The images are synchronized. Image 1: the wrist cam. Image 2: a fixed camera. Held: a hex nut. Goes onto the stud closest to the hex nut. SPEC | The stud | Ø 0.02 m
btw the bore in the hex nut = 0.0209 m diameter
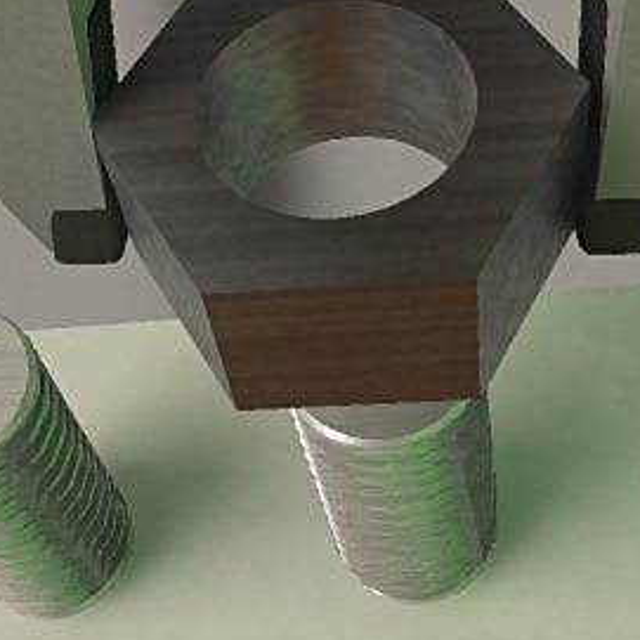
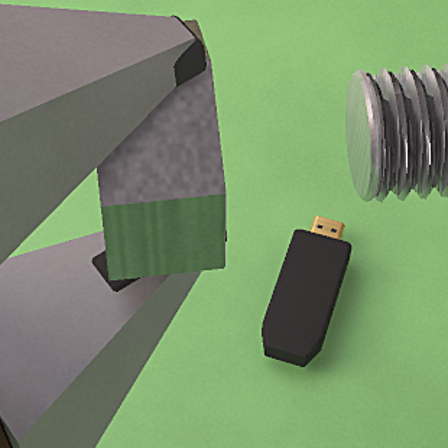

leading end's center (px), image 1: (353, 235)
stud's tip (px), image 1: (379, 353)
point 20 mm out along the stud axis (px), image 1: (355, 236)
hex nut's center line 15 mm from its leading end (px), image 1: (336, 120)
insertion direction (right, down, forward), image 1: [0.17, 0.58, 0.80]
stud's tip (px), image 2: (357, 136)
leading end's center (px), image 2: (211, 142)
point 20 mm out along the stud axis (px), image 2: (222, 146)
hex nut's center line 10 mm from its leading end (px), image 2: (143, 149)
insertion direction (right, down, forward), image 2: [1.00, -0.07, 0.04]
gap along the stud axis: 21 mm
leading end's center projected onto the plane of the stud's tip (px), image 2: (356, 132)
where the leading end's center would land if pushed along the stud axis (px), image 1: (379, 360)
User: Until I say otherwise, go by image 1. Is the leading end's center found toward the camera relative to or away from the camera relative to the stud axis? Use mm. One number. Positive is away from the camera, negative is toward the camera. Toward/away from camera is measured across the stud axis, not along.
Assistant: -1
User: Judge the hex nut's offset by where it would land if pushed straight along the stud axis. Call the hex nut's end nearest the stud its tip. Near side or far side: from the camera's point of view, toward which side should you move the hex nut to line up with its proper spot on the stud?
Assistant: Far side
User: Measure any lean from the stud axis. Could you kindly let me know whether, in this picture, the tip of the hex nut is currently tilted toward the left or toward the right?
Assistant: The tip is tilted toward the left.
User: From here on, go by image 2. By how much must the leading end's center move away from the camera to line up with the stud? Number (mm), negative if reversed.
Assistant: 0
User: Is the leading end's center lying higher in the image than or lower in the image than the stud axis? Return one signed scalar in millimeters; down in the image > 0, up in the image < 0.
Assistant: -1
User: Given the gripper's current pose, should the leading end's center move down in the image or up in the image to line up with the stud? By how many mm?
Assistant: down, 1 mm
